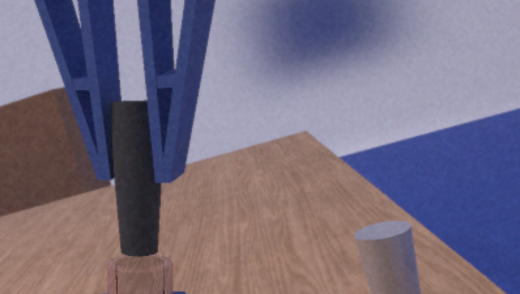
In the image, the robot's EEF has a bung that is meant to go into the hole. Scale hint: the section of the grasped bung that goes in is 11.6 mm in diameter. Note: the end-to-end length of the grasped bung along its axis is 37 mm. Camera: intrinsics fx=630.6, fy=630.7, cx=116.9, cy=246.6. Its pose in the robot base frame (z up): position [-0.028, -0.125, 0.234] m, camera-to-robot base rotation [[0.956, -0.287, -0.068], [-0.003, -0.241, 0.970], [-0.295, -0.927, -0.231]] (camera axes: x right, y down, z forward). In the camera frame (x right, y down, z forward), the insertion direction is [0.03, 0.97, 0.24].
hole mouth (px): [139, 261]
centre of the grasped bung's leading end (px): [139, 251]
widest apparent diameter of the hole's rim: 48 px
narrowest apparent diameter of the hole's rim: 13 px
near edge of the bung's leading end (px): [139, 256]
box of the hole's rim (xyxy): [115, 255, 163, 268]
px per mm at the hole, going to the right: 4.1
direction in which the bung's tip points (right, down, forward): [0.03, 0.97, 0.24]
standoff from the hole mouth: 0.0017 m
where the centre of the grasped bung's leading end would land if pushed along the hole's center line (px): [139, 258]
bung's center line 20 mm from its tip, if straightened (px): [137, 171]
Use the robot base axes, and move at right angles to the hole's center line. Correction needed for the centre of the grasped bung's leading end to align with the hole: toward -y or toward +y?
-y
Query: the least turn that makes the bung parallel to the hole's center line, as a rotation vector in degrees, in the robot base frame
[0, 0, 0]
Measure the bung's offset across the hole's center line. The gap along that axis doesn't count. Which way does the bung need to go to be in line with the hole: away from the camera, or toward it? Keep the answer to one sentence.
It needs to go toward the camera.
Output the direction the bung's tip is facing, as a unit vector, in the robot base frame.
[-0.27, 0.00, -0.96]
